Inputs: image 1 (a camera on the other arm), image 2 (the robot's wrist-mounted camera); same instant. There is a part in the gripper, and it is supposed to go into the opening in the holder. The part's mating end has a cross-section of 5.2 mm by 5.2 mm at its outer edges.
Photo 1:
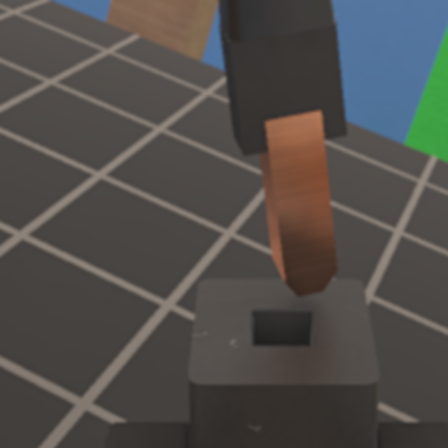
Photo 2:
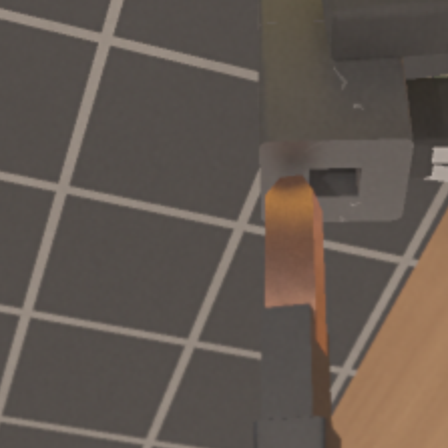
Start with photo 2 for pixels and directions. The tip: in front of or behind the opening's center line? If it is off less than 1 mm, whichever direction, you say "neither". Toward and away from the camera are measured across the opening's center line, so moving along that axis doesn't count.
In front
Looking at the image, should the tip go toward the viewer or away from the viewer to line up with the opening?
Away
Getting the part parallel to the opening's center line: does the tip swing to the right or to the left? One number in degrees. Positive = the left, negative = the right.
+1.1
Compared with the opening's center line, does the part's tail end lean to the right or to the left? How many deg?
Left, 1.1°
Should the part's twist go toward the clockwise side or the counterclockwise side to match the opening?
clockwise
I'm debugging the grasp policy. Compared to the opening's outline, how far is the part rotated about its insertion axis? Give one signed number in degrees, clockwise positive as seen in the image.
-13.3°
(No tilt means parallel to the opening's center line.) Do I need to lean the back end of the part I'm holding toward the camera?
Yes.
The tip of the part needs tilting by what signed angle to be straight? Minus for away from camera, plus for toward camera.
-6.5°
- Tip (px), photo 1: (307, 288)
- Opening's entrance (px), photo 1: (282, 326)
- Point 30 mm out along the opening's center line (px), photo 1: (284, 19)
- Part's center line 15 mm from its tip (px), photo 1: (290, 146)
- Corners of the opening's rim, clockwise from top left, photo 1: (252, 309), (311, 309), (314, 345), (251, 345)
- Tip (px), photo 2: (293, 181)
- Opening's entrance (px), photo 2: (334, 183)
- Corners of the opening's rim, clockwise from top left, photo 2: (309, 169), (360, 168), (357, 196), (308, 197)
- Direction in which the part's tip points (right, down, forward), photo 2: [-0.01, -0.84, 0.54]
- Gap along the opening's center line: 1 mm
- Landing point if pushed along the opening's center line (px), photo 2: (293, 171)
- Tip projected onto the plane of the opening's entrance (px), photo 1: (307, 299)
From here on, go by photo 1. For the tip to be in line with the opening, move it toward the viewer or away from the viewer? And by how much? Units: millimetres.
Toward, 5 mm
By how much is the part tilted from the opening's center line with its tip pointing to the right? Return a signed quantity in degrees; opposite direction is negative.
+6.5
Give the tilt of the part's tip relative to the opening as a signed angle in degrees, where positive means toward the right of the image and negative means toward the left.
+6.5°
